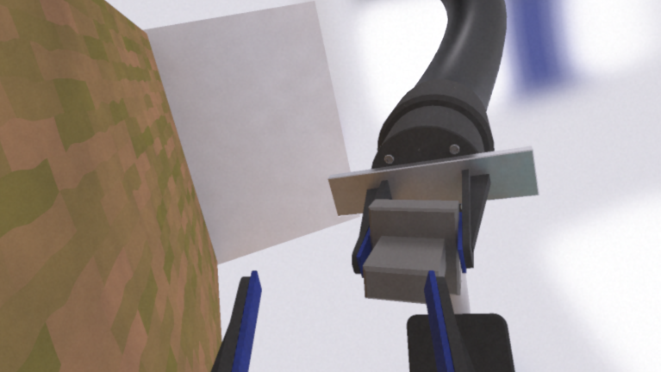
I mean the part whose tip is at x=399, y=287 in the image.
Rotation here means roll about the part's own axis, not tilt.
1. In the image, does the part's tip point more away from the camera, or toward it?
toward
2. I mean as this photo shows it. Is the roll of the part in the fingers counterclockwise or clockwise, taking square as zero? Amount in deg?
clockwise, 8°
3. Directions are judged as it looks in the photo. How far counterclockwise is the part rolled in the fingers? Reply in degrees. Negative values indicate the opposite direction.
-8
